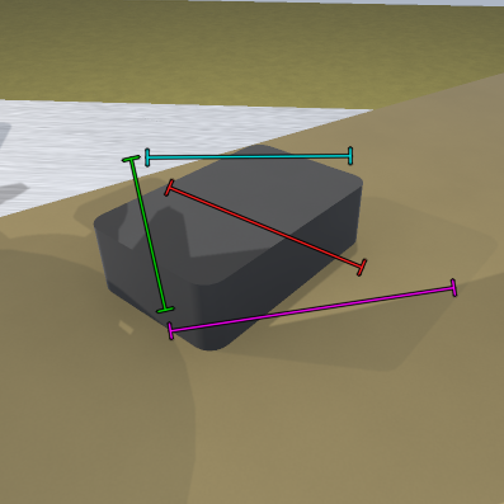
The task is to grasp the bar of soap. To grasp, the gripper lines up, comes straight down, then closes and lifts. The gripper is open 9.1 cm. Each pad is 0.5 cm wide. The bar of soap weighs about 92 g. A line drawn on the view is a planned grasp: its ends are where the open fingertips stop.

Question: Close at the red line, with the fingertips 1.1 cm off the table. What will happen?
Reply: It's held firmly, and lifts cleanly.
